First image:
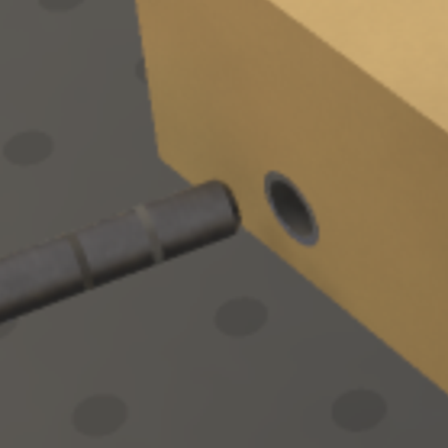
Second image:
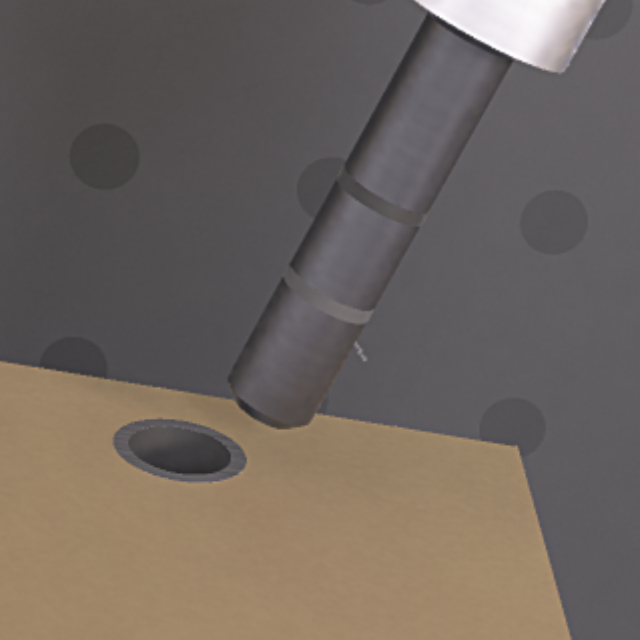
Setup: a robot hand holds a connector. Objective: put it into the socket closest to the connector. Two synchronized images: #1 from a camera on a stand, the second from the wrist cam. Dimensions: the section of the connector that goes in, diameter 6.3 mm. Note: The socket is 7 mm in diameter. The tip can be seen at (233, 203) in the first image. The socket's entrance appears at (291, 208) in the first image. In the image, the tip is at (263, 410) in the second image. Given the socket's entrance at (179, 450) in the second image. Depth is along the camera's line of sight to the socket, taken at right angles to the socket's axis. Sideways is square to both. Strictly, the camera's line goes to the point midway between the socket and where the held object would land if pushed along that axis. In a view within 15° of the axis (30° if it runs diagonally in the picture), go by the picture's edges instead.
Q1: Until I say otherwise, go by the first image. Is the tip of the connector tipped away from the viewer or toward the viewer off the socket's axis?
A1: Toward
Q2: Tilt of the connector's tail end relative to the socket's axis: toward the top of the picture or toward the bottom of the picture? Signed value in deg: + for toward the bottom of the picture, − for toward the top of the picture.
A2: -12
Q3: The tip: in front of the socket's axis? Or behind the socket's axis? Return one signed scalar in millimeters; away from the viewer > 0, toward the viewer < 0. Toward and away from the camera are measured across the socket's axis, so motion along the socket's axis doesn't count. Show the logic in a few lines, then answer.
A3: The first image: tip at (233, 203), socket at (291, 208)
The second image: tip at (263, 410), socket at (179, 450)
Let g be the gap along the axis, d the offset away from the first image's camera, and s the offset downward in the first image
s ≈ -3.7 mm
In the first image it looks 4.8 mm out along the axis: 0.92 g + 0.4 d = 4.8
In the second image it looks 4.9 mm across the axis (right is positive): 0.6 d - 0.8 s = 4.9
Solving: g = 3.8 mm, d = 3.2 mm
Answer: +3.2
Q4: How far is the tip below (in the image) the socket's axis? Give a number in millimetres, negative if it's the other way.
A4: -3.7
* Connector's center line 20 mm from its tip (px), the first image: (50, 272)
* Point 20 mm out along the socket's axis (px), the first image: (136, 308)
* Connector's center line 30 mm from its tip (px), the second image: (478, 22)
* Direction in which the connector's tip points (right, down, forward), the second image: [-0.47, 0.87, 0.17]
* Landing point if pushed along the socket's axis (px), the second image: (252, 461)
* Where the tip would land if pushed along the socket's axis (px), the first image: (261, 185)
